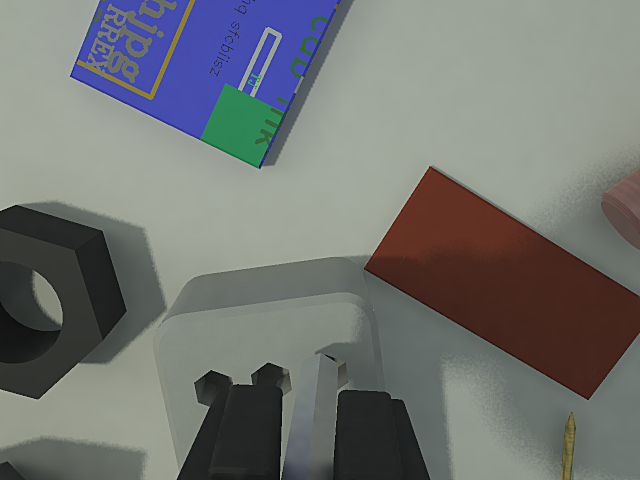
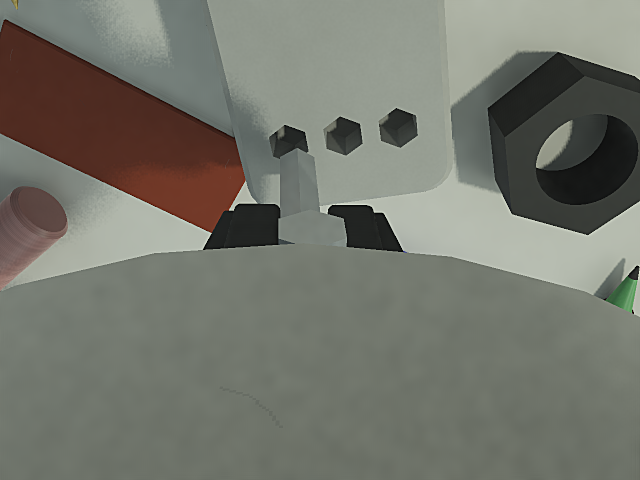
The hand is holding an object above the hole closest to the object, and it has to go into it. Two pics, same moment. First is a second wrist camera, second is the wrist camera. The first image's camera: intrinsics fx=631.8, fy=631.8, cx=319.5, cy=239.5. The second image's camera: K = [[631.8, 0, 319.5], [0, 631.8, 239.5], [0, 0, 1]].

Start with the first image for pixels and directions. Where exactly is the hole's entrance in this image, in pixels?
[328, 374]

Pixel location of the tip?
[319, 371]

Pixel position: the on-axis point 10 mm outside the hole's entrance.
[329, 396]

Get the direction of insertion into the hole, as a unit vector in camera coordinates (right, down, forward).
[-0.02, -0.23, 0.97]

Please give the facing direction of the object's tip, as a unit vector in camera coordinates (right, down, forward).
[0.05, -0.24, 0.97]

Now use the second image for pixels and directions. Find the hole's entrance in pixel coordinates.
[288, 144]

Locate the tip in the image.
[297, 165]

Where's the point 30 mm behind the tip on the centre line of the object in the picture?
[300, 234]

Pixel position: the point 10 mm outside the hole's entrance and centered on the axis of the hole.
[286, 163]

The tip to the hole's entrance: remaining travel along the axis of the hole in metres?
0.0046 m

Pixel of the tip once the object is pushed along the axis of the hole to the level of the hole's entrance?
[297, 156]

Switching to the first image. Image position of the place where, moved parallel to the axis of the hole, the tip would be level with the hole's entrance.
[319, 361]

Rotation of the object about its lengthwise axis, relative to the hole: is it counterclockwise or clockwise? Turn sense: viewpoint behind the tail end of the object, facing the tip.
clockwise

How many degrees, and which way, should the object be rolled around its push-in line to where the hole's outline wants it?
10.8° counterclockwise.

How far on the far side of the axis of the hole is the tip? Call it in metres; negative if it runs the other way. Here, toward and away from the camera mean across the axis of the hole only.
-0.0032

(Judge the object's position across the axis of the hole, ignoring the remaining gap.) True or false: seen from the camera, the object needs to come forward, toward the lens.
False

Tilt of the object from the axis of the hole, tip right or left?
right

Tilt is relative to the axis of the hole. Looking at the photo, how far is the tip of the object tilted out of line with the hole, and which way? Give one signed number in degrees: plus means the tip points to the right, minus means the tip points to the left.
3.9°

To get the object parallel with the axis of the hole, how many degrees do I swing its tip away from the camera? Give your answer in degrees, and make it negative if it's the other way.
0.0

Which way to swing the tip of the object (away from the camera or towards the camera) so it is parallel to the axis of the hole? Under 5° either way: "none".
none
